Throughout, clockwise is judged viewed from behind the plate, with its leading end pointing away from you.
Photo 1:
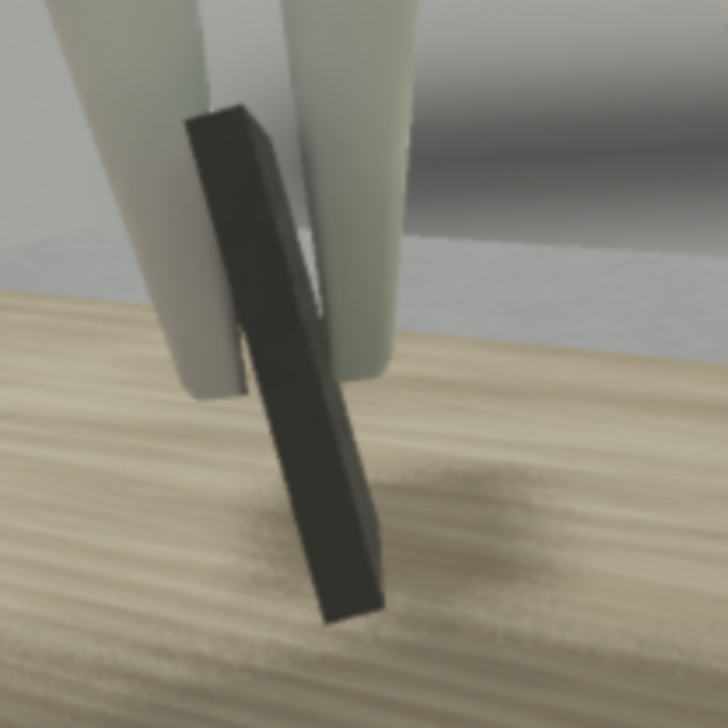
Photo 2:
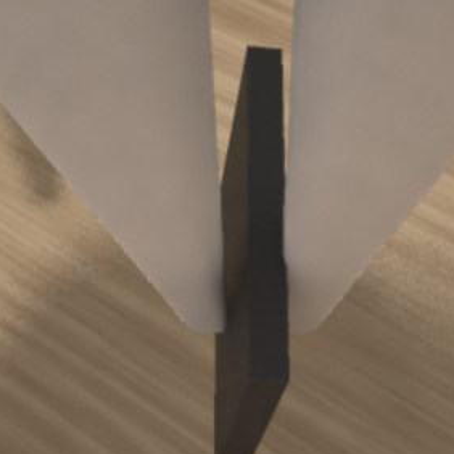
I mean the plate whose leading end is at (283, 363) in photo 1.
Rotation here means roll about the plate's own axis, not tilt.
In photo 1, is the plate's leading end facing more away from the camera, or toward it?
Toward

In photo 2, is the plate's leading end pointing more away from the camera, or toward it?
Away

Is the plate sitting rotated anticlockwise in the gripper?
No
